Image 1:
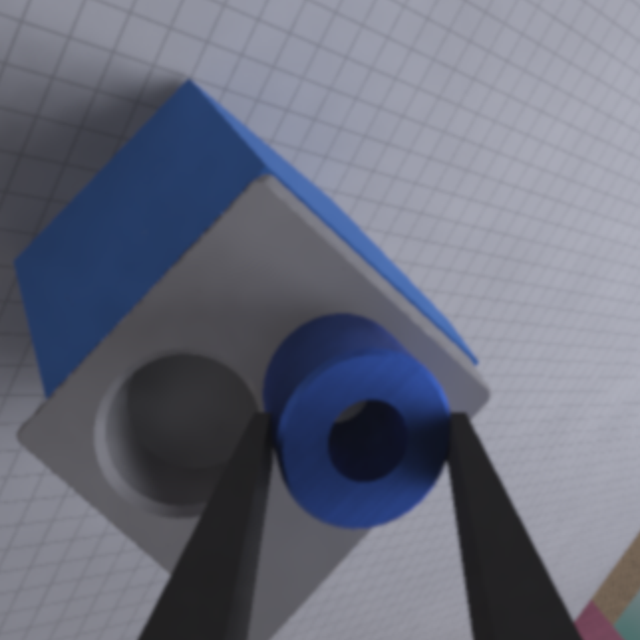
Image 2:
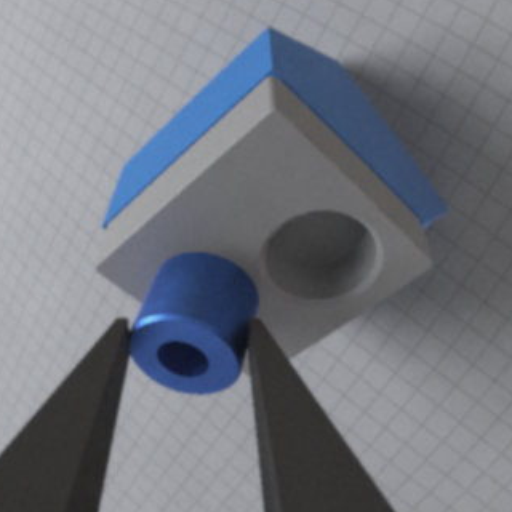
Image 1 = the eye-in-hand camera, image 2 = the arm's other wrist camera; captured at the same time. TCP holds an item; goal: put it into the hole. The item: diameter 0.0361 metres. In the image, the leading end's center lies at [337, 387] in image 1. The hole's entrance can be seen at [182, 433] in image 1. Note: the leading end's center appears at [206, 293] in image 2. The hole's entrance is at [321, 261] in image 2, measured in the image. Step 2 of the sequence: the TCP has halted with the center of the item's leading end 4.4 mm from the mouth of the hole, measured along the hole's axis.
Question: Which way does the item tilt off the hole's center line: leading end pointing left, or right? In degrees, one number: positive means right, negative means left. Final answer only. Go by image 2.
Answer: +10

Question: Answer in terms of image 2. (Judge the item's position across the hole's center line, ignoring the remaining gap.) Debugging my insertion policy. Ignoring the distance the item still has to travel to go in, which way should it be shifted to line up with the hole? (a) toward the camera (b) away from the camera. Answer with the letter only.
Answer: a

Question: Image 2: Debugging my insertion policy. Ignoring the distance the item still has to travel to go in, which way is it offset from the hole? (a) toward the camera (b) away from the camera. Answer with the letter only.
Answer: b

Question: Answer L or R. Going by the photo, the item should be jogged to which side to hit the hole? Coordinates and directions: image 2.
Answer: R

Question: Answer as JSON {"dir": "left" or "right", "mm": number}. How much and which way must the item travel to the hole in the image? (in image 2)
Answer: {"dir": "right", "mm": 38.5}

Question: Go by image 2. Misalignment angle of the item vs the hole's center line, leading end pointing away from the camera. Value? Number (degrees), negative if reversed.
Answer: 0

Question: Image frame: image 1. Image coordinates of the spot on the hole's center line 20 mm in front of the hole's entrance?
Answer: [163, 474]

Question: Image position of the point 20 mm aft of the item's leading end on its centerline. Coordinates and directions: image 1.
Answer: [356, 420]

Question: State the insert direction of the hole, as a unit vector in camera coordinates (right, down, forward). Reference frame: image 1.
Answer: [-0.07, -0.01, 1.00]

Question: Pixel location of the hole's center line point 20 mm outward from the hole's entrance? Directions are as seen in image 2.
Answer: [326, 303]

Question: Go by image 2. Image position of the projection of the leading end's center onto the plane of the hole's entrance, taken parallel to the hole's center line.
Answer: [207, 284]

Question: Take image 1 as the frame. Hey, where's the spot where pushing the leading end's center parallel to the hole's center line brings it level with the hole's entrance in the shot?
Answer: [337, 381]

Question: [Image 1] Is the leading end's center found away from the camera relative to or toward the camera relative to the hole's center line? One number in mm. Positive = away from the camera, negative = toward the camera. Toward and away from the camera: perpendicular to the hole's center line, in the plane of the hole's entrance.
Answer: -19.4

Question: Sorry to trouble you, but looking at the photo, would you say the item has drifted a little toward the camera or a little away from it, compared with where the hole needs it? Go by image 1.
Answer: toward
